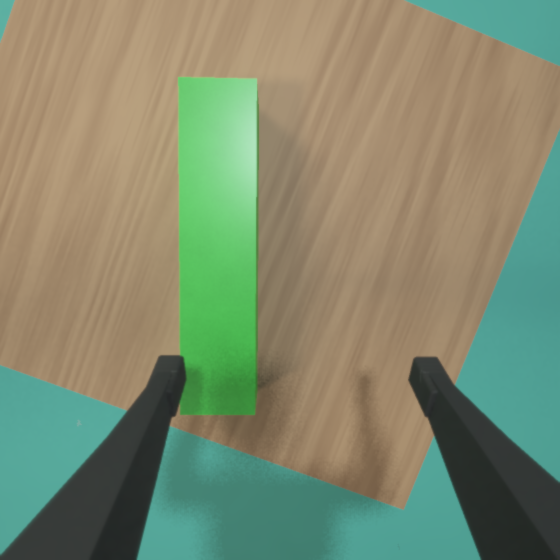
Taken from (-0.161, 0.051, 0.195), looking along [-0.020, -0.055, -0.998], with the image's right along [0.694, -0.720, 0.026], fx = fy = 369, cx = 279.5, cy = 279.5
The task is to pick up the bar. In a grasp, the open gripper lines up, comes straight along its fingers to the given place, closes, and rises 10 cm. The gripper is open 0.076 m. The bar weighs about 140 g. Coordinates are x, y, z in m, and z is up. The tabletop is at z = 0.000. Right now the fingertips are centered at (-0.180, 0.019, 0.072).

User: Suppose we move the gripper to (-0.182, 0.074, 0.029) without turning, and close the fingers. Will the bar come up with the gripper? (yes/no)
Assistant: yes
